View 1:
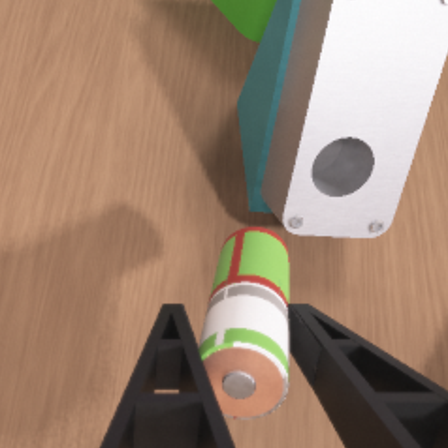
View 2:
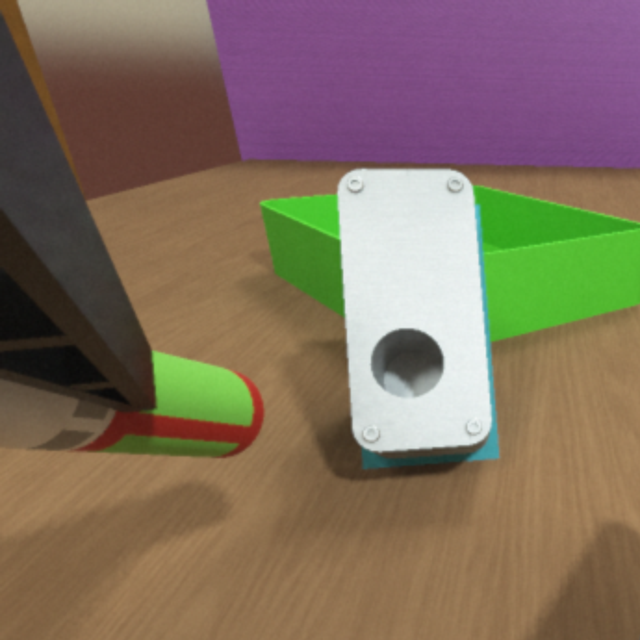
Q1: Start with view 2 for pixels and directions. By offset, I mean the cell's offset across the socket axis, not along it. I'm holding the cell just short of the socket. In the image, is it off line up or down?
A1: down
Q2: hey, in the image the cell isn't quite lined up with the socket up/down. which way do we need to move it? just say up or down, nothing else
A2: up
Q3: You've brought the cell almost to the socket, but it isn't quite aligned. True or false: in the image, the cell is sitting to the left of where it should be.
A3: True
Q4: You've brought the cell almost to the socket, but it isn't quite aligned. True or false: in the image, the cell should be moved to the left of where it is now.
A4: False
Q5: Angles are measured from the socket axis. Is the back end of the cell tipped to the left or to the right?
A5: left
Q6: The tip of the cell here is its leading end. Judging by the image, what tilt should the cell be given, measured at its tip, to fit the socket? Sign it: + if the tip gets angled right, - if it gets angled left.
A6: -17°
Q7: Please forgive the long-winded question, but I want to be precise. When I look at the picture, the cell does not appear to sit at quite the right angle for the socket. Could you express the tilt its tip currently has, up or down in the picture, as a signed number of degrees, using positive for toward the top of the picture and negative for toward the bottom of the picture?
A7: +2°
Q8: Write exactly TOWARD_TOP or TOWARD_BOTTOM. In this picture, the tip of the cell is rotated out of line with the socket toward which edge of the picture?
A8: TOWARD_TOP
